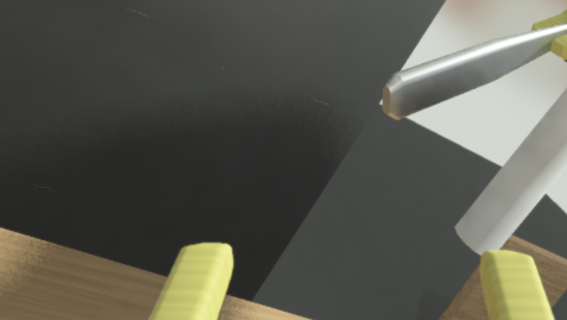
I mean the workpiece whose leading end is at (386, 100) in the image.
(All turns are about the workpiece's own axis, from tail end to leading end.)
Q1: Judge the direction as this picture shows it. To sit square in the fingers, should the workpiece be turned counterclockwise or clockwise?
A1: Clockwise
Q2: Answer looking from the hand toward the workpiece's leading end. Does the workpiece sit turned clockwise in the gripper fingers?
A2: Yes
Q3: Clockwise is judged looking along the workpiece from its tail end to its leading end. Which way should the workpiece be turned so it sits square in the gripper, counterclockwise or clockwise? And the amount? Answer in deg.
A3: Counterclockwise, 7°
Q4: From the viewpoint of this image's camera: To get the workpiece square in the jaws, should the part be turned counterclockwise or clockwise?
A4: Clockwise
